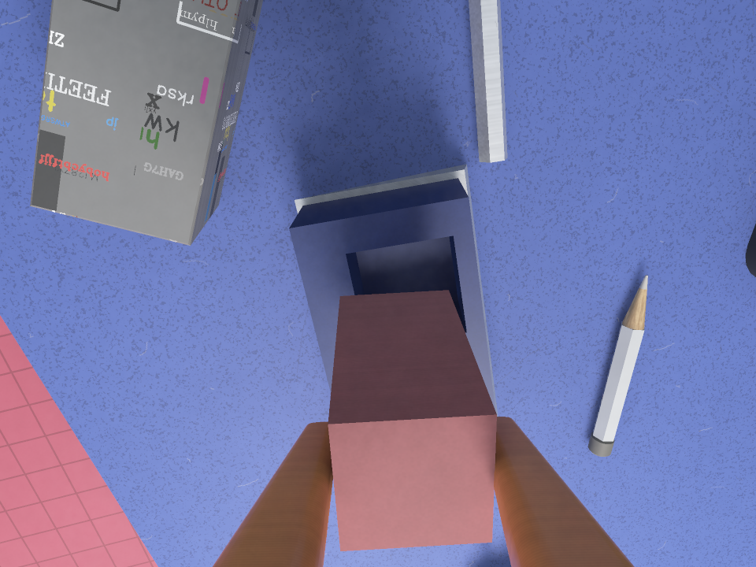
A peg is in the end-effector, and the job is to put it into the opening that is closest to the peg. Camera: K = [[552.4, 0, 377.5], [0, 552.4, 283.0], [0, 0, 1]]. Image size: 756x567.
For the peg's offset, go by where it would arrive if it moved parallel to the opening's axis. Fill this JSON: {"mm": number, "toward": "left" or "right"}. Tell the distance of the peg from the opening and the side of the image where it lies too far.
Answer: {"mm": 4.2, "toward": "left"}
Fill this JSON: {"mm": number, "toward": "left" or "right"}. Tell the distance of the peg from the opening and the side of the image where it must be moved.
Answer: {"mm": 4.2, "toward": "right"}
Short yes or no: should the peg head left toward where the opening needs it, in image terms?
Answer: No
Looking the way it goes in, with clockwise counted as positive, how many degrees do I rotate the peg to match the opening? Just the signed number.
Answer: -8
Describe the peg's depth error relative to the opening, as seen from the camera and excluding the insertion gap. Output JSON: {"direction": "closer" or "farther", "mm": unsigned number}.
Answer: {"direction": "farther", "mm": 6.2}
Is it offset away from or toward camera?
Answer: Away
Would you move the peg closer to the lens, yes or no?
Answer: Yes
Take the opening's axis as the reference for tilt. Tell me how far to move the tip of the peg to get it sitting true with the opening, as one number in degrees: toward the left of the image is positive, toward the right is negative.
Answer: -3°
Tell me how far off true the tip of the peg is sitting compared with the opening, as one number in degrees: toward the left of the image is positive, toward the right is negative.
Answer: 3°
